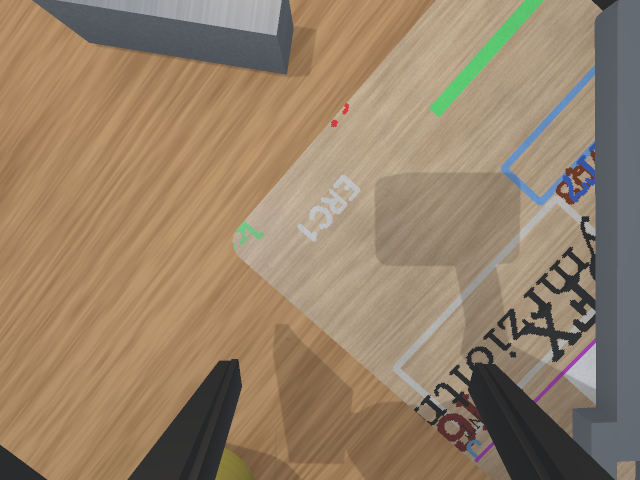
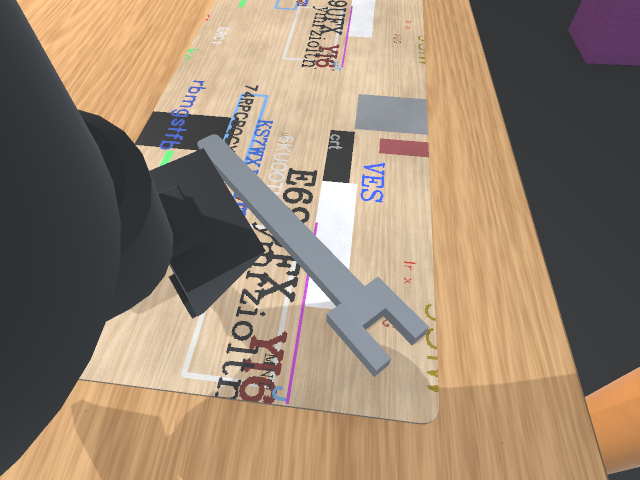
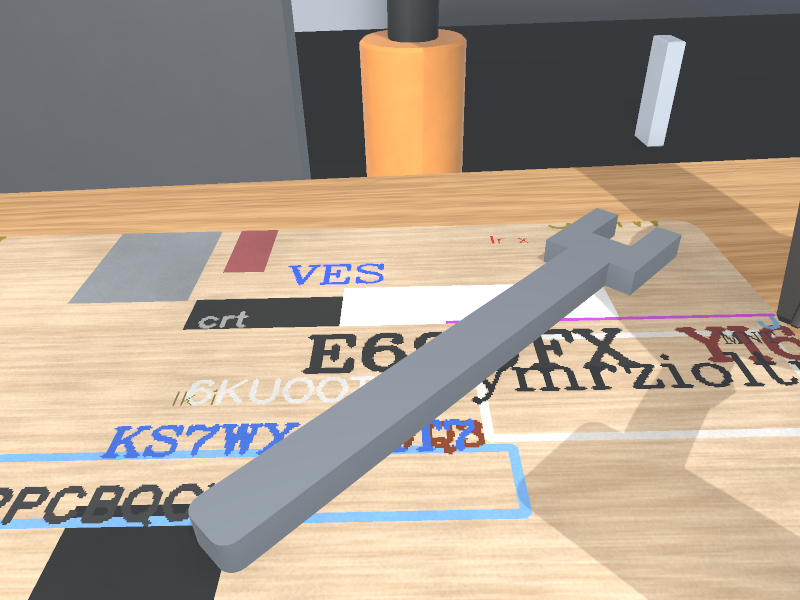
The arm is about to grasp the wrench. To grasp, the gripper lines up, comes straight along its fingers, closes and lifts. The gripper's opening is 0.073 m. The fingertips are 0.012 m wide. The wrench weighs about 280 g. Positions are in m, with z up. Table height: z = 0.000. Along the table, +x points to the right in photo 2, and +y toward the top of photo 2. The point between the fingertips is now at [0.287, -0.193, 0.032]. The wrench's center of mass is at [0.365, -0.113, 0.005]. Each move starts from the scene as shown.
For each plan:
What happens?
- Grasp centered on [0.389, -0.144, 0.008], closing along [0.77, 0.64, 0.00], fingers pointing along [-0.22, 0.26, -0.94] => It's held firmly, and lifts cleanly.
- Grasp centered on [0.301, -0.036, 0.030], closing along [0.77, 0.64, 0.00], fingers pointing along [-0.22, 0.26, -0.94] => The fingers miss it, and close on air.
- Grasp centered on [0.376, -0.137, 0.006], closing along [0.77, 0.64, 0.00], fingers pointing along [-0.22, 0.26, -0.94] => It's held firmly, and lifts cleanly.
